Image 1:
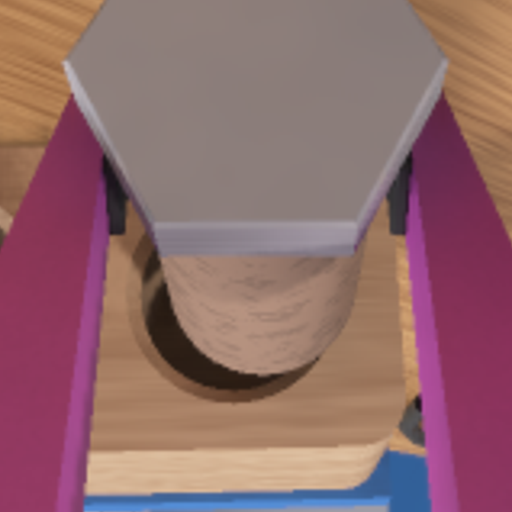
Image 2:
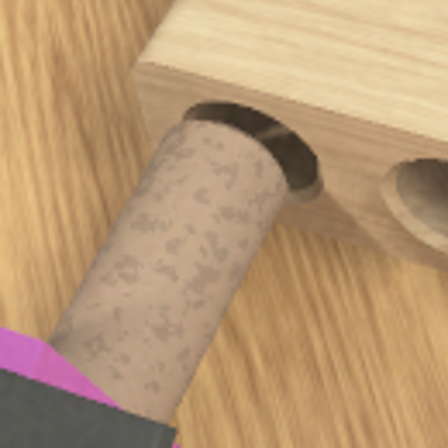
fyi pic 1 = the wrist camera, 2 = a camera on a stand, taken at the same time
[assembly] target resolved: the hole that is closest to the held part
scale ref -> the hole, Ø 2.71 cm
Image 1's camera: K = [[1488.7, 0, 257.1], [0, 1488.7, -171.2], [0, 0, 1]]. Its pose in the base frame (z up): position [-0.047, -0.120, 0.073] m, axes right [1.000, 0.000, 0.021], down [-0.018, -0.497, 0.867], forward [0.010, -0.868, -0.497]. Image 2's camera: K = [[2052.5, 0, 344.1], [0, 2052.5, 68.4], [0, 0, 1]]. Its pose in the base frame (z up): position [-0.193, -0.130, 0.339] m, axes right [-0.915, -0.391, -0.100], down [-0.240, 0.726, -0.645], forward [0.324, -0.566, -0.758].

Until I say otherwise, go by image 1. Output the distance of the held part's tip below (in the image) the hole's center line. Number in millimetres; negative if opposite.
-1

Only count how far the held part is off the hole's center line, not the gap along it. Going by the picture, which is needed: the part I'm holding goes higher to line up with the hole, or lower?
lower

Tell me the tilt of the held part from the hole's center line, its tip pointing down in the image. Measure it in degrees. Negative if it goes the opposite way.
0

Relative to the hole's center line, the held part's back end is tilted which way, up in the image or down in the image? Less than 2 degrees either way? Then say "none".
none
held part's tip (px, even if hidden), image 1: (263, 279)
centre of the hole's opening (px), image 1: (233, 289)
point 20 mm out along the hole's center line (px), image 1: (231, 254)
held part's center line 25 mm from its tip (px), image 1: (261, 232)
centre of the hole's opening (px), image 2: (252, 154)
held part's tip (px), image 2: (229, 158)
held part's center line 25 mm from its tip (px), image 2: (175, 257)
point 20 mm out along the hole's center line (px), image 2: (208, 232)
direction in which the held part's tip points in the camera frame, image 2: [0.38, -0.73, 0.56]
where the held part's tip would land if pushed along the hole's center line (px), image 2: (233, 151)
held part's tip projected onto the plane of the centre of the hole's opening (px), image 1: (263, 282)
